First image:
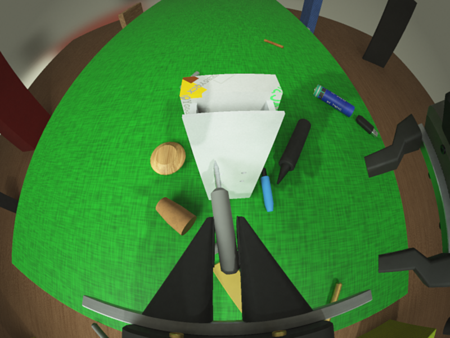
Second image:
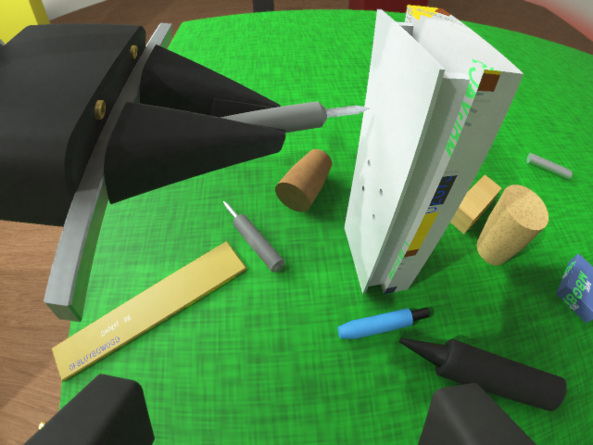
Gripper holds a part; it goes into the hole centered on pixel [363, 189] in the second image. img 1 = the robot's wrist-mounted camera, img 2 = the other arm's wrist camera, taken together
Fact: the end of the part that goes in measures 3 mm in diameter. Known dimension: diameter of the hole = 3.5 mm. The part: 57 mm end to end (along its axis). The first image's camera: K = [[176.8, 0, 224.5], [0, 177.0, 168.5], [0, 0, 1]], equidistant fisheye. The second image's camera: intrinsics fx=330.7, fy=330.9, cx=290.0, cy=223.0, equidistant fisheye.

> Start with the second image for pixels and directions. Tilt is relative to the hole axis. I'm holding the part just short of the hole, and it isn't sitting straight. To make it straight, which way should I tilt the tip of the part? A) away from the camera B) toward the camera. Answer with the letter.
B
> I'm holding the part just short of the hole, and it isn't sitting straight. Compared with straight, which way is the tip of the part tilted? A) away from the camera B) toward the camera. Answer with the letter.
A
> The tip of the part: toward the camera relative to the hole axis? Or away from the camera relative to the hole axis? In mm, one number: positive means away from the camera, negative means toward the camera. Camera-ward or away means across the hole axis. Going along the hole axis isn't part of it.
-26.4
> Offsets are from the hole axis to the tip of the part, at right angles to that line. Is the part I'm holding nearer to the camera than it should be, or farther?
It's nearer than it should be.
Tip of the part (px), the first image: [215, 160]
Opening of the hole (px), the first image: [221, 182]
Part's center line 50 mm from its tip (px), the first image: [228, 258]
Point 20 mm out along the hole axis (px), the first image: [222, 208]
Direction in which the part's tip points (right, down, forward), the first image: [-0.14, -0.90, 0.42]
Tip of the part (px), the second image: [369, 108]
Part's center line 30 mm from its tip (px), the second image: [284, 119]
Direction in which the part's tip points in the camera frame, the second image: [0.97, -0.20, 0.11]
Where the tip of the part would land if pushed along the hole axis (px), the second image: [376, 107]
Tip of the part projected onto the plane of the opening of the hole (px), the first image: [214, 156]
